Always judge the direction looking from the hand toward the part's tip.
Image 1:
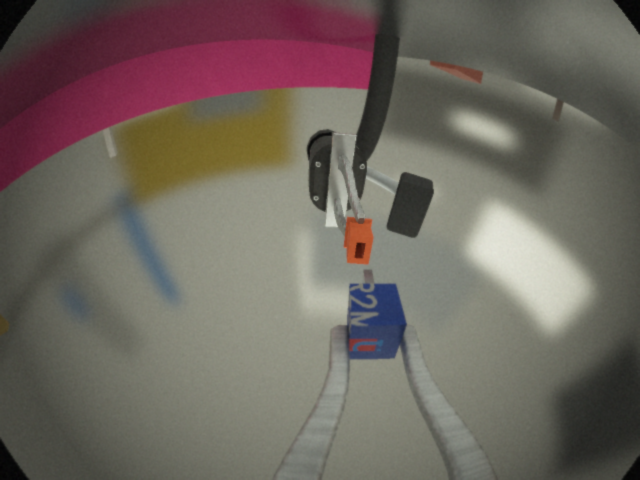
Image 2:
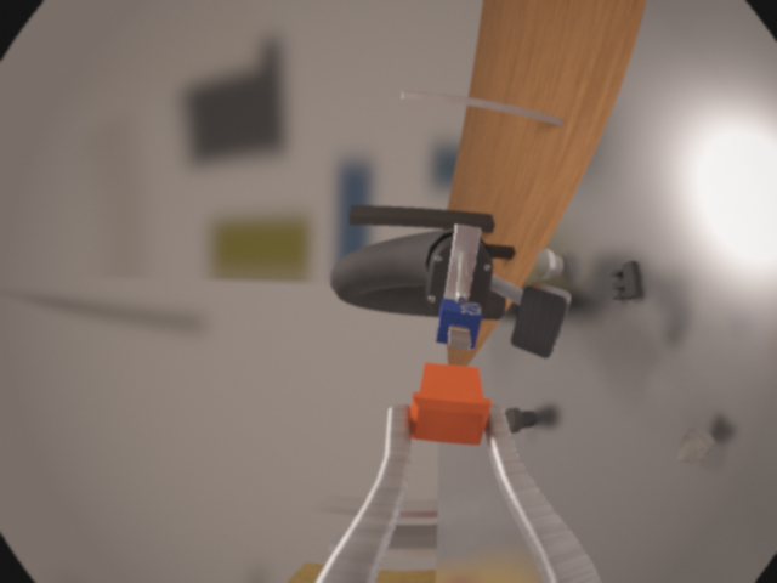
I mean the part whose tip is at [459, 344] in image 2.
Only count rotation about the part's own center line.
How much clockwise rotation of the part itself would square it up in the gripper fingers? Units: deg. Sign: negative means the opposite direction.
0
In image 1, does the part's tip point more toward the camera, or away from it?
away
